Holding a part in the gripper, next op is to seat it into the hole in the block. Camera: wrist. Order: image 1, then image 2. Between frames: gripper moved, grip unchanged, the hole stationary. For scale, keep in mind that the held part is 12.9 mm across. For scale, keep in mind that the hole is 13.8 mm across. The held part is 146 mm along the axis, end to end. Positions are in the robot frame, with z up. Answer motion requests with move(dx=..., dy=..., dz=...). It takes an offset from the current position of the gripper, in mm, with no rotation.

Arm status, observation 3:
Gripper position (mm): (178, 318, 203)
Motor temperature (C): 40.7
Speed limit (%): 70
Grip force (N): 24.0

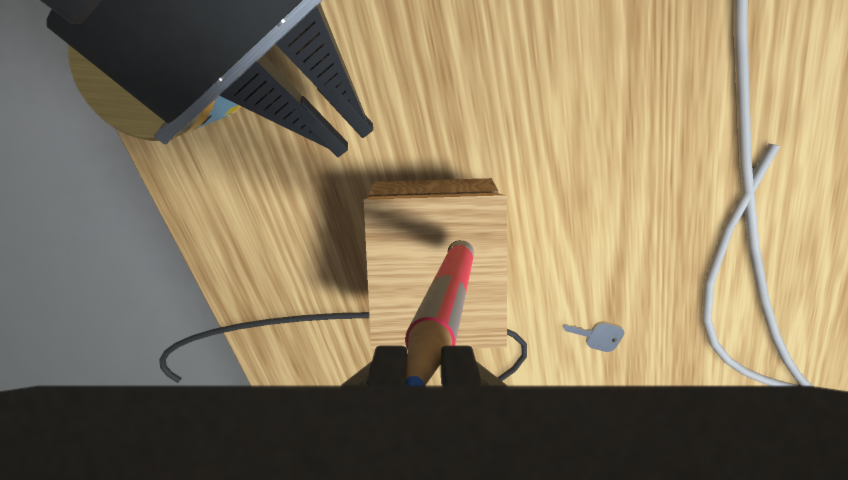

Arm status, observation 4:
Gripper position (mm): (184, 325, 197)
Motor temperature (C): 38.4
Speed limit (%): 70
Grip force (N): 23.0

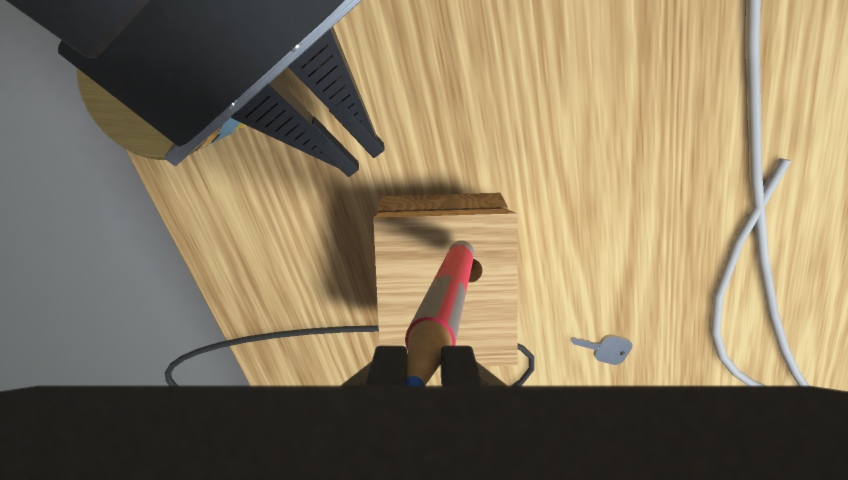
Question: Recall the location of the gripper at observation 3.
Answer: (178, 318, 203)
